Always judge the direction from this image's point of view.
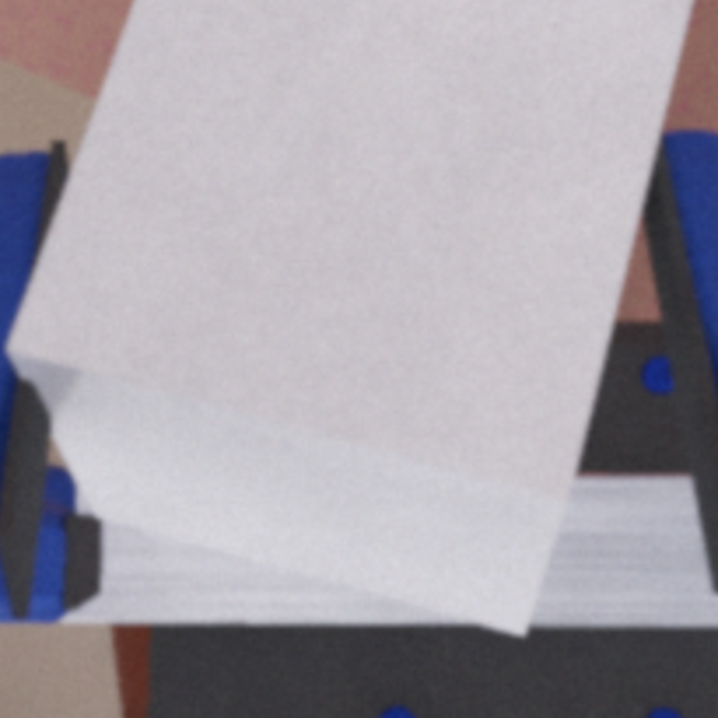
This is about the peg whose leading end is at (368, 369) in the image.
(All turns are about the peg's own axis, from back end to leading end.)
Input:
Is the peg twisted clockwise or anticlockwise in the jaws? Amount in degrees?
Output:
Clockwise, 18 degrees
